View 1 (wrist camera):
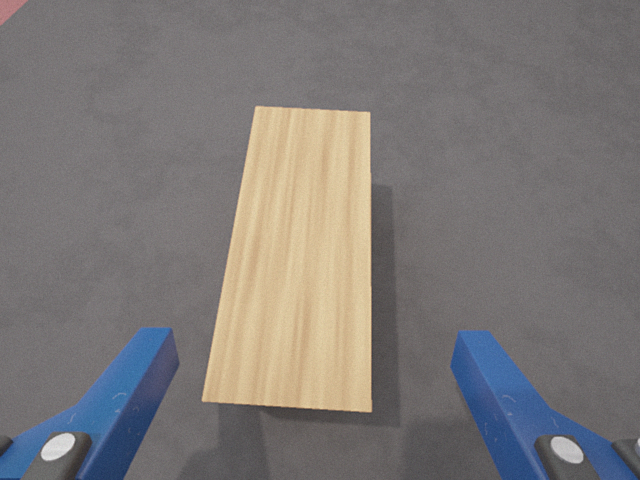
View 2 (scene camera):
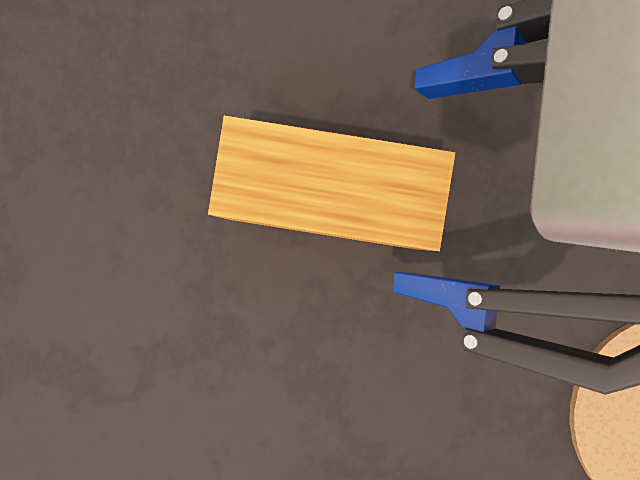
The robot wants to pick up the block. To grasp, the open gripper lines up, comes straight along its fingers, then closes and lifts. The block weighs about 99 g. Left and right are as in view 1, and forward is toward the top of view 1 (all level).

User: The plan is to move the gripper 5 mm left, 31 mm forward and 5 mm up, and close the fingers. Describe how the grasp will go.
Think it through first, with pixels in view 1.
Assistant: Open fingertips: (172, 234) and (425, 237)
Their height above the table: 42 mm
Way in: clear.
The fingers overlap it by 8 mm from their tips.
Width at the pads: 40 mm
Once gripped, the pads press on it head-on.
Weight: about 99 g
Center of mass: (304, 255)
The pads can hold that.
Answer: It's held firmly, and lifts cleanly.

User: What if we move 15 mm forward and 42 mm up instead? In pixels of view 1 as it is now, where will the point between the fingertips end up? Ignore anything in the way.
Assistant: (316, 230)

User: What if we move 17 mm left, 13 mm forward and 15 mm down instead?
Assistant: (263, 313)

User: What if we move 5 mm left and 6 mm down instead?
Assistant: (296, 351)

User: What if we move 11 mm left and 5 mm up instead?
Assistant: (271, 345)

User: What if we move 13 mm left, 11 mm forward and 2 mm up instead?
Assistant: (270, 304)
